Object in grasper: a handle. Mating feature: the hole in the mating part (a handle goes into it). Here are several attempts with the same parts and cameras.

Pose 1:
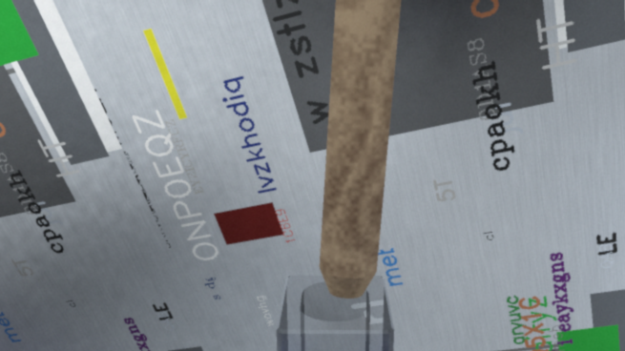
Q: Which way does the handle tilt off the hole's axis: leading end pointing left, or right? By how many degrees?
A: left, 4°

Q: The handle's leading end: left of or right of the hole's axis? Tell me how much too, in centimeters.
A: right, 0.17 cm

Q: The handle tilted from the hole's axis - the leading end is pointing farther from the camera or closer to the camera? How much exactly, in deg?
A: closer, 2°

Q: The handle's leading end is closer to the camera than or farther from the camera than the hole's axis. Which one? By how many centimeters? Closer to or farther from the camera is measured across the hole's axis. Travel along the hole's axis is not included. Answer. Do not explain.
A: closer, 0.10 cm
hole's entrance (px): (335, 299)
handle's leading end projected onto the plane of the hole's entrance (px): (346, 302)
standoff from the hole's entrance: 0.22 cm

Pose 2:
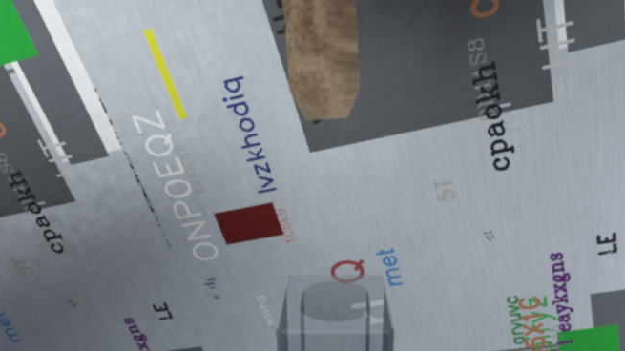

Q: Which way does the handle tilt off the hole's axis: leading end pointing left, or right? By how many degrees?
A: right, 3°

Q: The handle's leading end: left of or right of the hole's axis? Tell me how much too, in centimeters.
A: left, 0.11 cm

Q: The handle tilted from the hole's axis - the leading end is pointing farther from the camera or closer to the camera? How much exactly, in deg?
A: closer, 7°

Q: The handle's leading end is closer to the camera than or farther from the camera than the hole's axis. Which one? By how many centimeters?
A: farther, 0.16 cm
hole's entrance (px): (335, 299)
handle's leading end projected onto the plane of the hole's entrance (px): (327, 295)
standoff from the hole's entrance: 2.68 cm

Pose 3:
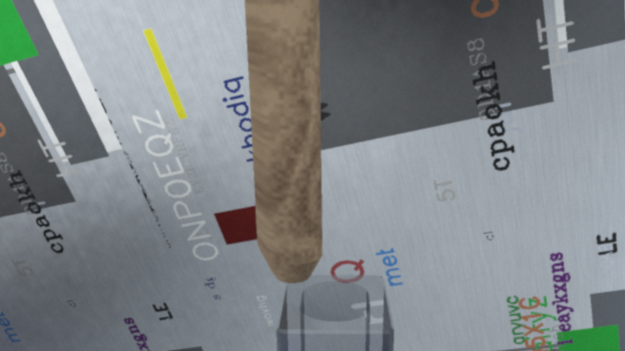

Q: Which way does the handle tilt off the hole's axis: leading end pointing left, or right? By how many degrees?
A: 0°

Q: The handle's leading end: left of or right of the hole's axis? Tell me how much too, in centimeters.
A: left, 0.68 cm

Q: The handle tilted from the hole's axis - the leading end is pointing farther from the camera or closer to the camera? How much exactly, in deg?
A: farther, 2°

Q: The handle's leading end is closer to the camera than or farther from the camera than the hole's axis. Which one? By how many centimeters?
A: farther, 0.28 cm
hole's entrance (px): (335, 299)
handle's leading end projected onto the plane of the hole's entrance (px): (290, 293)
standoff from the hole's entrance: 0.34 cm

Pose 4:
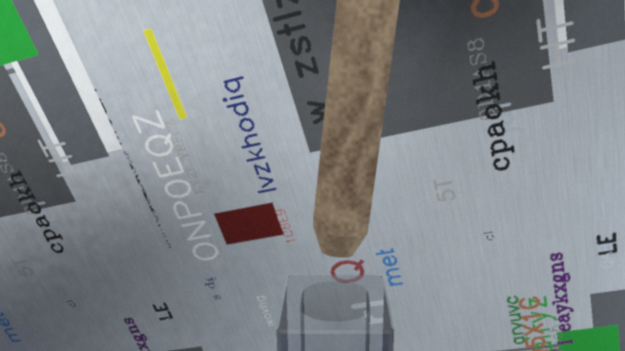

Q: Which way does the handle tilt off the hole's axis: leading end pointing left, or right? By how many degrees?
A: left, 7°

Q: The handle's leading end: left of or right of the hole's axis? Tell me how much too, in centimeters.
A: right, 0.02 cm

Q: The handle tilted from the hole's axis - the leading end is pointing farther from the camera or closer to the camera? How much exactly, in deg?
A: closer, 2°

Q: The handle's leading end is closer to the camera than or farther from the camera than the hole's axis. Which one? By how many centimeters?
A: farther, 0.45 cm
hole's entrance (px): (335, 299)
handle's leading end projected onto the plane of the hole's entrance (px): (336, 288)
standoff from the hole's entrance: 0.65 cm
